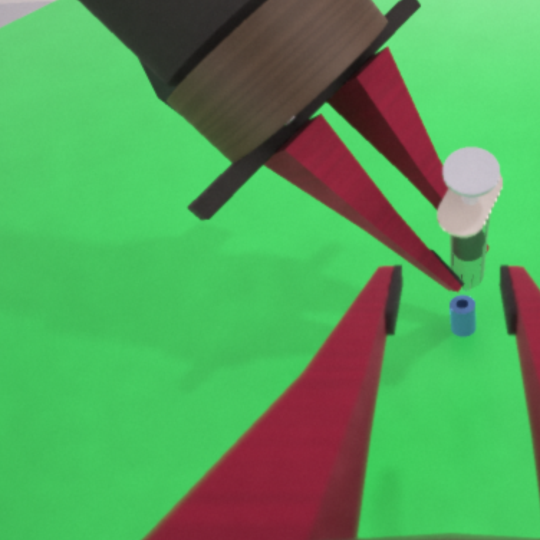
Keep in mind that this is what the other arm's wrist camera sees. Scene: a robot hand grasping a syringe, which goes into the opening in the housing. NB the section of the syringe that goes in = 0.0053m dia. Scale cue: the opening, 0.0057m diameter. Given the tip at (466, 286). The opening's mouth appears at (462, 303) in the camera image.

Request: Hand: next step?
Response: Tilt the syringe's top 24 deg further from the camera, pivoting on its tip. Move the syringe 2 mm to the left and 2 mm further from the camera. Then guide it straight in.
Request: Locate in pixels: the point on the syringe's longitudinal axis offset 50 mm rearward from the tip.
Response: (468, 233)
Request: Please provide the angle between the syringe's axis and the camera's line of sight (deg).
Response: 22 deg
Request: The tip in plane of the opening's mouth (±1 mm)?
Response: No
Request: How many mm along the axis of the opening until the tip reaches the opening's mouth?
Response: 13 mm
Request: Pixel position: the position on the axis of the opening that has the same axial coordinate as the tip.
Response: (461, 284)
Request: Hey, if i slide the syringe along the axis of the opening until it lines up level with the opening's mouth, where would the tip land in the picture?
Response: (467, 306)
